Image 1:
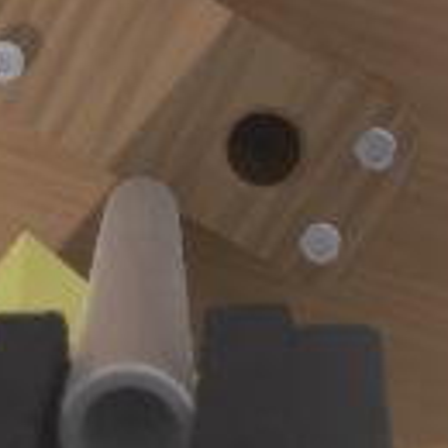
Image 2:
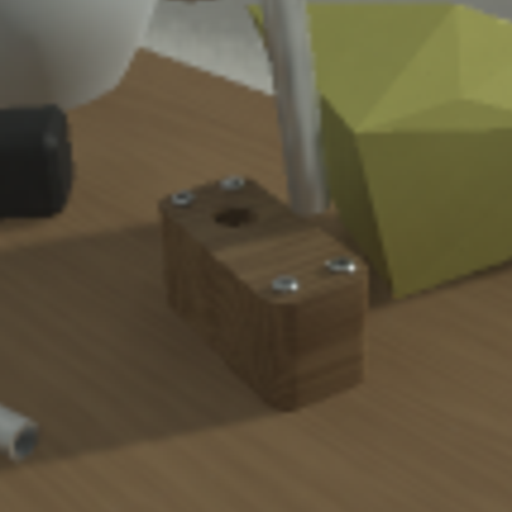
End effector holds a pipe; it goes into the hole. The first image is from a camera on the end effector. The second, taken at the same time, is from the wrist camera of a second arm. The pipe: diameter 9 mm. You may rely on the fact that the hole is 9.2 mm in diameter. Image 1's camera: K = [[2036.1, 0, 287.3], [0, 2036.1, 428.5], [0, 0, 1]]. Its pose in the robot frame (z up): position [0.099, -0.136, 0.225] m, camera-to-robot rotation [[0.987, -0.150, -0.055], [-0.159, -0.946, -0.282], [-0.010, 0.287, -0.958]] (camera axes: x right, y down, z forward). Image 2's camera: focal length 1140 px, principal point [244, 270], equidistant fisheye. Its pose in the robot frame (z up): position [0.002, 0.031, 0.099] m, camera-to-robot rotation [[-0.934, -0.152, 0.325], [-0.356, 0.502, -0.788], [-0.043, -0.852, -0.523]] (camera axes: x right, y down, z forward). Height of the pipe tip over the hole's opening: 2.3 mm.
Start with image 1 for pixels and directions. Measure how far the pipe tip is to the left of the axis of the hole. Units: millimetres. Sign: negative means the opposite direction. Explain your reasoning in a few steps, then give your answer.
Leading end at [141, 213], hole at [263, 150]
Gap along the axis ≈ 2.3 mm
Pushed straight in, it lands at [143, 210]
Its miss has a component of 120.9 px left
Scale that way ≈ 8.17 px/mm
Offset = 120.9 / 8.17 = 14.8 mm
=> 14.8

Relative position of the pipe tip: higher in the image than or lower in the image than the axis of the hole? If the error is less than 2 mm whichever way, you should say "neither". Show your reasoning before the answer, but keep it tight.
Leading end at [141, 213], hole at [263, 150]
Gap along the axis ≈ 2.3 mm
Pushed straight in, it lands at [143, 210]
Its miss has a component of 60.0 px toward the bottom of the picture
Scale that way ≈ 8.11 px/mm
Offset = 60.0 / 8.11 = 7.4 mm
=> Lower

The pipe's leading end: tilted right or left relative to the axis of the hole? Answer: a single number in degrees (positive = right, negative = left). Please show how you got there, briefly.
Leading end at [141, 213]
50 mm back along its center line: [138, 272]
If it were straight, that would be at [101, 308]
The difference has a component of 37.4 px right
At about 10.18 px/mm, that's 37.4 / 10.18 = 3.7 mm
Its back end leans asin(3.7 / 50) = 4° that way, so its leading end points left
=> -4
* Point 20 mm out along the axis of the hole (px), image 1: [259, 178]
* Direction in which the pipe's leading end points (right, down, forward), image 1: [-0.06, -0.22, 0.97]
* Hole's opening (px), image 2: [235, 214]
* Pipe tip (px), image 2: [310, 204]
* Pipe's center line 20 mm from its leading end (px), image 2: [299, 123]
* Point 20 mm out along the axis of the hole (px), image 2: [231, 133]
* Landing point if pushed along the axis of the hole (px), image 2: [310, 214]

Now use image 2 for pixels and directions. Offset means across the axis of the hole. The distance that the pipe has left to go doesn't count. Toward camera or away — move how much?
0.9 mm away from the camera.

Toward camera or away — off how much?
0.9 mm toward the camera.
